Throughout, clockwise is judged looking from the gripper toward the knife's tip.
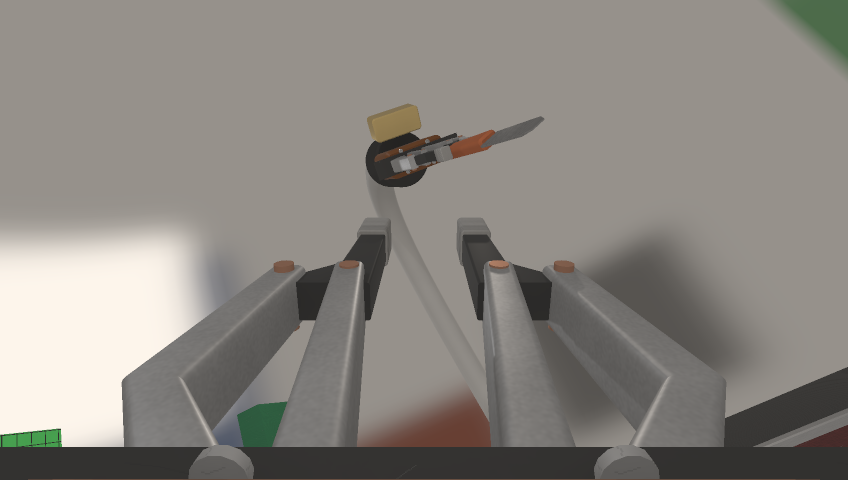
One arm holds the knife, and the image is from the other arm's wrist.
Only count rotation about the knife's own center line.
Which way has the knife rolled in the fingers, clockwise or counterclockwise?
Clockwise

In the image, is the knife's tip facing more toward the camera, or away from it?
Toward

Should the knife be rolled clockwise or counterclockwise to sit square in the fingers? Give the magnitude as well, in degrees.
19° counterclockwise
